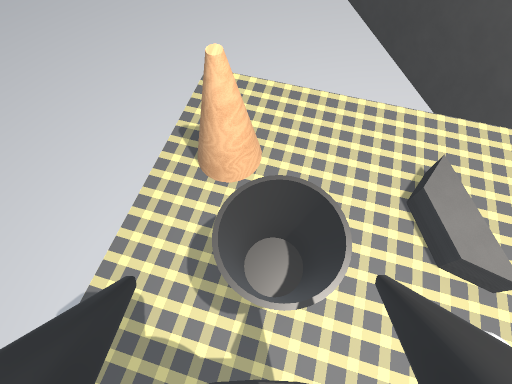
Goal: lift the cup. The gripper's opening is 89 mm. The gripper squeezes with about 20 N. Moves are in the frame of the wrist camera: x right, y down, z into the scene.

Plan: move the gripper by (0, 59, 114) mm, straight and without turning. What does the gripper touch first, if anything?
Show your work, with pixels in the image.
Path of the gripper's tip: (255, 280) to (256, 308)
Height above the table: 145 mm to 16 mm
Nothing is in the way.
Answer: Nothing

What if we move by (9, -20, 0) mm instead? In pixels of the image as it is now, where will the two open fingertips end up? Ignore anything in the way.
(159, 227) and (398, 226)

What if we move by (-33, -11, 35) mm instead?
(99, 235) and (278, 234)

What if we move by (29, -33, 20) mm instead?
(220, 193) and (420, 192)

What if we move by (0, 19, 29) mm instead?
(162, 301) and (349, 300)

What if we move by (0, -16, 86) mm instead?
(190, 216) and (321, 215)

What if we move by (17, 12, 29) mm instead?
(199, 286) and (385, 285)
